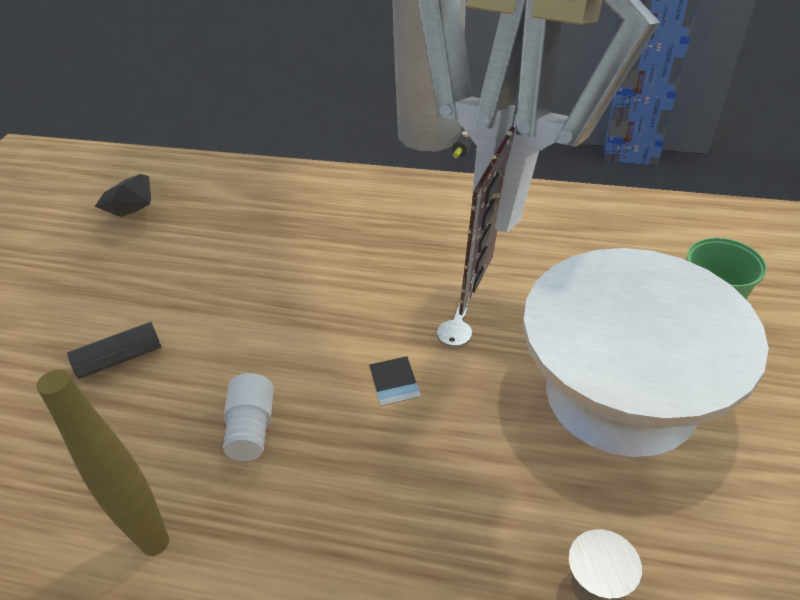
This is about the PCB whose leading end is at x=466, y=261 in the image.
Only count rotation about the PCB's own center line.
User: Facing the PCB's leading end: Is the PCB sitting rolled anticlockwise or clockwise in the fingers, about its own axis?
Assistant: Clockwise
